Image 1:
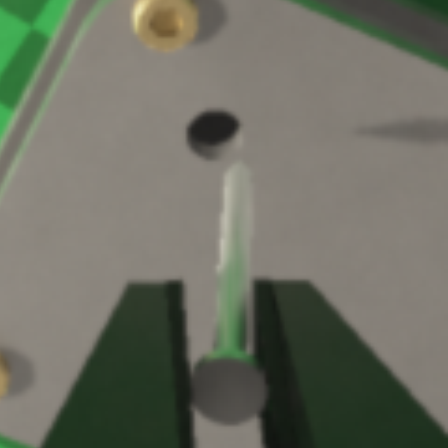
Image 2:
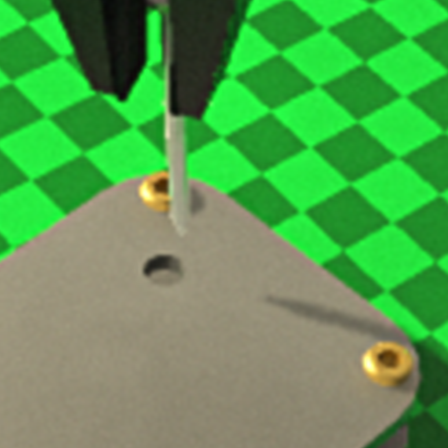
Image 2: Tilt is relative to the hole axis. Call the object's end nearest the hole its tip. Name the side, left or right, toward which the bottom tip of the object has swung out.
right
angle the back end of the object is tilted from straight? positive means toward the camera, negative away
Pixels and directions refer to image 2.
-6°
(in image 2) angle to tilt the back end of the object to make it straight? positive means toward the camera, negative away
+6°
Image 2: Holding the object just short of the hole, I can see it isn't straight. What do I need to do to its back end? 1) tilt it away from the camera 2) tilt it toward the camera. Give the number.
2
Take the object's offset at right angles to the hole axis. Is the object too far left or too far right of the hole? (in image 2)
right
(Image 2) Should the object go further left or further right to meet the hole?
left
